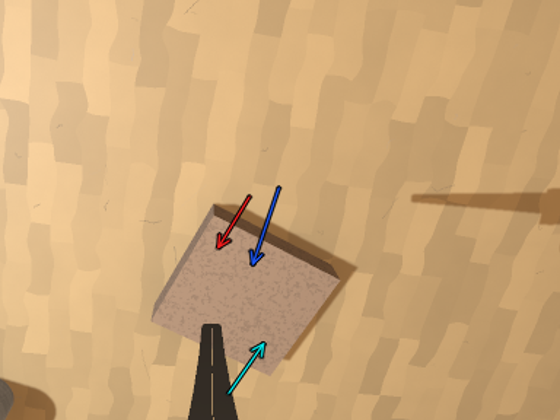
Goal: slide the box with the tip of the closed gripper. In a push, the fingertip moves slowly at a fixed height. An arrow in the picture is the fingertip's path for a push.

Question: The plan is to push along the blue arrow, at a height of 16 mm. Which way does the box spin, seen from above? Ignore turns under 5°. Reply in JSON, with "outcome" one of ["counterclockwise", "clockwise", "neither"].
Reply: {"outcome": "neither"}
